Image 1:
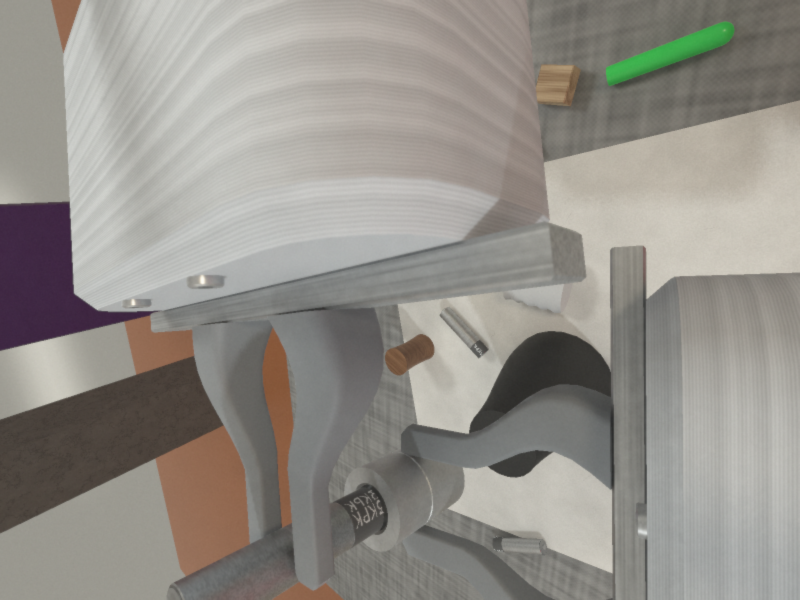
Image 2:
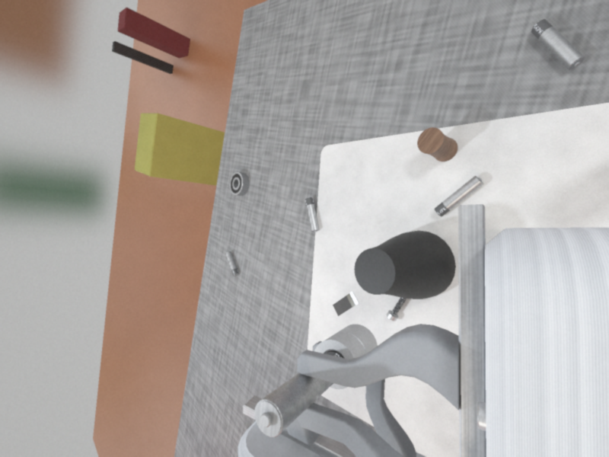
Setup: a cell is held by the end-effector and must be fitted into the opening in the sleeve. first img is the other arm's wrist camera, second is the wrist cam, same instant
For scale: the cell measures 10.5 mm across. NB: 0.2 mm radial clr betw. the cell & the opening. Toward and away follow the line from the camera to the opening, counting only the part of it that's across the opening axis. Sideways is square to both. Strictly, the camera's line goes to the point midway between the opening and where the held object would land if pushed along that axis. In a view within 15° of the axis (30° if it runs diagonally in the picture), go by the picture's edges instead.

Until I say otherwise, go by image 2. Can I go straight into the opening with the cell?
Yes. It's lined up and straight, so slide it straight in.
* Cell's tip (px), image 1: (369, 508)
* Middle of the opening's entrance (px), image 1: (370, 508)
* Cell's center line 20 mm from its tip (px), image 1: (300, 548)
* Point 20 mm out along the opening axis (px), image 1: (301, 547)
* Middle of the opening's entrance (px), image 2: (333, 364)
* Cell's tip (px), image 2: (333, 364)
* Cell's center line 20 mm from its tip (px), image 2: (309, 384)
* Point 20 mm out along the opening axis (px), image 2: (309, 384)
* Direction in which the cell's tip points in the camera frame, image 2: [0.52, 0.03, 0.85]
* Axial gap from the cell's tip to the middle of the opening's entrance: 0 mm
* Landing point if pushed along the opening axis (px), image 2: (333, 364)
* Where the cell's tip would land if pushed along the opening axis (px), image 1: (370, 508)
